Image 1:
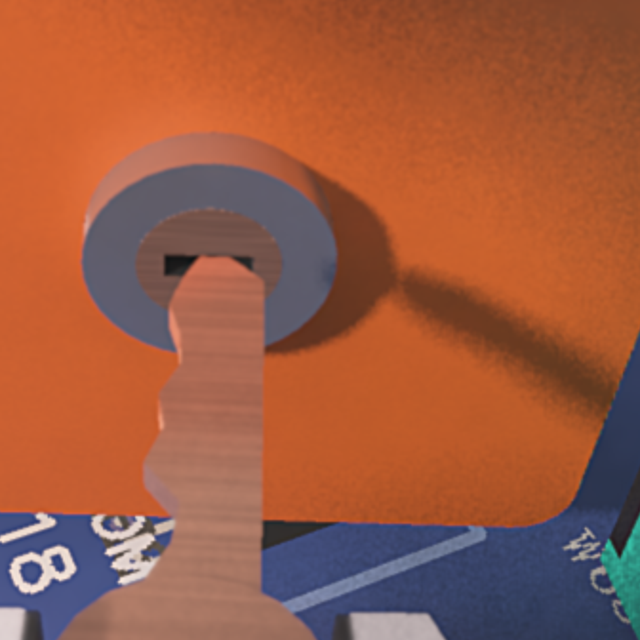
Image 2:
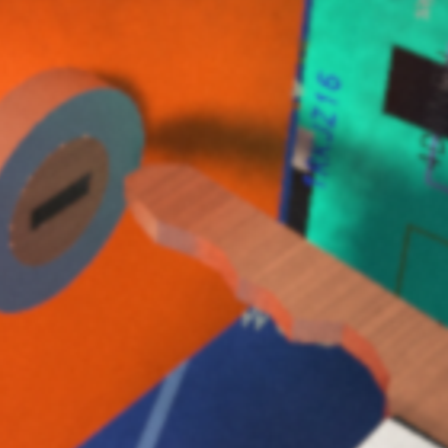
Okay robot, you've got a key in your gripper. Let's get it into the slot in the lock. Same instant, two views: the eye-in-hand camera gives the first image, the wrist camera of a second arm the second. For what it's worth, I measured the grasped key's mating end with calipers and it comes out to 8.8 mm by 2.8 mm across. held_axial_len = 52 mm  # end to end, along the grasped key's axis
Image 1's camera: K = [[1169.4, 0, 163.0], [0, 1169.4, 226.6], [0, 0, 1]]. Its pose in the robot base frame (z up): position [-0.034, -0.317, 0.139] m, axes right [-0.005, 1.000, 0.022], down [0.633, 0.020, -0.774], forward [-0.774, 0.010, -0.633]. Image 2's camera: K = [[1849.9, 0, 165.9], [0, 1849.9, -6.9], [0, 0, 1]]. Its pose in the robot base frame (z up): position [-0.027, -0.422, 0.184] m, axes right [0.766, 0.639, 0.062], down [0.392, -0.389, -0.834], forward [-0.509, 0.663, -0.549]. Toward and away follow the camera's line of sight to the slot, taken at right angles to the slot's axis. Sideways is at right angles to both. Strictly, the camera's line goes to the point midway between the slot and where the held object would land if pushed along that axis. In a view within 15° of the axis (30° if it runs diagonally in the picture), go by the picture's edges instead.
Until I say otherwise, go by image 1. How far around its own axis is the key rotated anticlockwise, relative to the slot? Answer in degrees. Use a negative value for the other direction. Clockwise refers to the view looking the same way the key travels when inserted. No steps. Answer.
+2

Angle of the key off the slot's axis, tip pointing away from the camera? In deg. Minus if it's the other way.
+1

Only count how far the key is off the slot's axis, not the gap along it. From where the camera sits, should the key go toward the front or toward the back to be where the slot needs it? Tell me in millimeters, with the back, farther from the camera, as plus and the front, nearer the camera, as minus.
+8.0 mm

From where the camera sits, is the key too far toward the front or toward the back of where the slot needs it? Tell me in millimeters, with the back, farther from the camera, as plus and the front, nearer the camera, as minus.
-8.0 mm

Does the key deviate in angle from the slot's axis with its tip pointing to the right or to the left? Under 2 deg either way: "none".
right

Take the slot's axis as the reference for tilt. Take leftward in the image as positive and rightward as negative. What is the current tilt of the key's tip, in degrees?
-3°
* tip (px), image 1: (214, 268)
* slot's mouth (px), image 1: (208, 266)
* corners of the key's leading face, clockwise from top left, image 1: (200, 256), (229, 257), (229, 281), (200, 279)
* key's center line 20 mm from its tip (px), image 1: (204, 438)
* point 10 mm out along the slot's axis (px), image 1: (209, 336)
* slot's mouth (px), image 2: (60, 201)
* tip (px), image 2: (134, 182)
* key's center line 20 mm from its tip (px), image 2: (290, 284)
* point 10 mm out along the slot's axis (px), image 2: (133, 247)
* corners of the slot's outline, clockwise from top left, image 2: (29, 210), (90, 170), (89, 193), (29, 233)
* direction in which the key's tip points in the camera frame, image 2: [-0.72, -0.41, 0.56]
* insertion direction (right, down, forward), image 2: [-0.76, -0.40, 0.52]
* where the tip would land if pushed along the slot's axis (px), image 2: (63, 139)
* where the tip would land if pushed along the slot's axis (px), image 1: (213, 203)

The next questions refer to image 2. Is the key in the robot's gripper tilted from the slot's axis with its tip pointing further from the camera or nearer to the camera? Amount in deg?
further, 3 deg

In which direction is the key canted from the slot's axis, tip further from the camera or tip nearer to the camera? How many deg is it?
further, 3 deg

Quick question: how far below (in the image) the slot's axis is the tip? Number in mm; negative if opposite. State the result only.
-5.5

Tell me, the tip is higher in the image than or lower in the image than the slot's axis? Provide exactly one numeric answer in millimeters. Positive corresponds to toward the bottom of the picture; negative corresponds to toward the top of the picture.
-5.5
